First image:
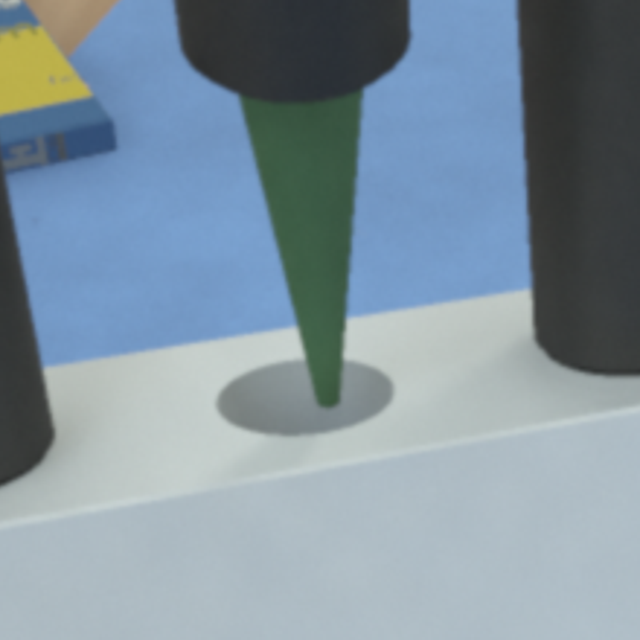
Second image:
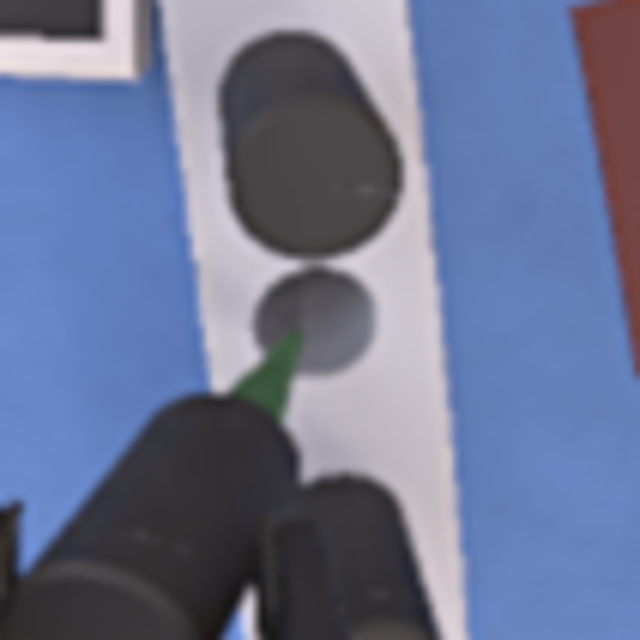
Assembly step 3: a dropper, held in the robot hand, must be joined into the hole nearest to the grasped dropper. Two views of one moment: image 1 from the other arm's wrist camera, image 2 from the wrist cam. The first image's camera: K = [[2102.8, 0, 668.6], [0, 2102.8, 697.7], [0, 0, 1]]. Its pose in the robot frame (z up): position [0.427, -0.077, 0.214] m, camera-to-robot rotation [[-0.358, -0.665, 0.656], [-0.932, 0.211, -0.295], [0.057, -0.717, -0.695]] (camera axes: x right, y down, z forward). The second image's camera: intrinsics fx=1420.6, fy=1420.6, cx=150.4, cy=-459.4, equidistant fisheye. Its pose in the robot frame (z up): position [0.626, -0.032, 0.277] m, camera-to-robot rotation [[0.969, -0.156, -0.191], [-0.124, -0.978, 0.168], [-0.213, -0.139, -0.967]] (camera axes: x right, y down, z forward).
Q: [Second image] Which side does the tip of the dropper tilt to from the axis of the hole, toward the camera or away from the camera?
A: away

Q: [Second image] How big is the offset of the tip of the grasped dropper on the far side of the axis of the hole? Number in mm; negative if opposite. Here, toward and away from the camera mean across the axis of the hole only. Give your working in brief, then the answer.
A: The second image: tip at x=296, y=337, hole at x=315, y=323
The first image: tip at x=328, y=400, hole at x=305, y=395
Let g be the gap along the axis, d the offset away from the second image's camera, and s the offset to the right in the second image
s ≈ -3.0 mm
In the second image it looks 1.4 mm out along the axis: 0.38 g + 0.92 d + 0.02 s = 1.4
In the first image it looks -0.6 mm out along the axis: 0.91 g + 0.11 d + 0.41 s = -0.6
Solving: g = 0.5 mm, d = 1.4 mm
So: 1.4

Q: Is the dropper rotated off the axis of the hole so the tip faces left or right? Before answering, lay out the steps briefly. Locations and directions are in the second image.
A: Tip at x=296, y=337
50 mm back along its center line: x=196, y=500
If it were straight, that would be at x=330, y=506
The difference has a component of 130.1 px left
At about 9.47 px/mm, that's 130.1 / 9.47 = 13.7 mm
Its tail end leans asin(13.7 / 50) = 16° that way, so its tip points right
So: right
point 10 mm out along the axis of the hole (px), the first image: x=294, y=301
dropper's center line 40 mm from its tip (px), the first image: x=296, y=41
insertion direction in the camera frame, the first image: [0.01, 0.83, 0.56]
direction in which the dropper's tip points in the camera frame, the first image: [-0.06, 0.65, 0.76]
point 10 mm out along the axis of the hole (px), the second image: x=322, y=349
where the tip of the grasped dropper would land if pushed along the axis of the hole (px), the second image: x=296, y=336
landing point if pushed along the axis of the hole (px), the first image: x=328, y=404

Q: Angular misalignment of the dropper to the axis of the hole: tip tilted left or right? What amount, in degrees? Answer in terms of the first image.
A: left, 1°
